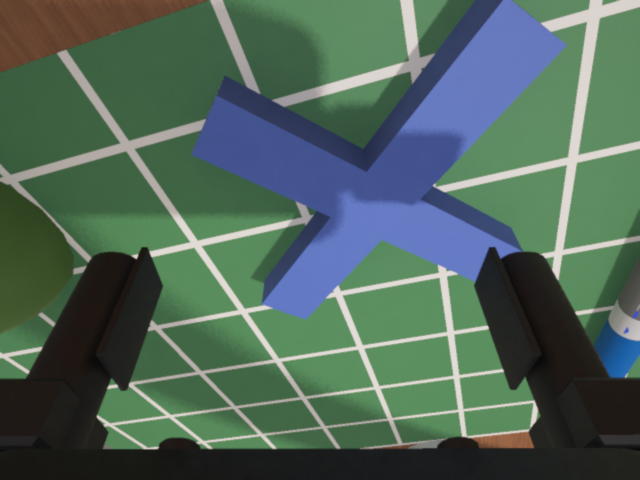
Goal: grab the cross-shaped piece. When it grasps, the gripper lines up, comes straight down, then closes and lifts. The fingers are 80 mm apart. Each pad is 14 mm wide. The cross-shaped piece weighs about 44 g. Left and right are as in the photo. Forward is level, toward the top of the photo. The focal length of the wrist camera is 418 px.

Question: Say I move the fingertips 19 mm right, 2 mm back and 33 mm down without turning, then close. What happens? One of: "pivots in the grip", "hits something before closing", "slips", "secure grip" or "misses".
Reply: secure grip

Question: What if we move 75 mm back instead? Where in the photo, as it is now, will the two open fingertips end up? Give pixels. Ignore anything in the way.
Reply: (211, 402) and (427, 402)

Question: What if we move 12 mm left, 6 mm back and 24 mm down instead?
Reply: (142, 221) and (411, 221)

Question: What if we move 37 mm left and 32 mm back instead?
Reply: (62, 339) and (329, 339)
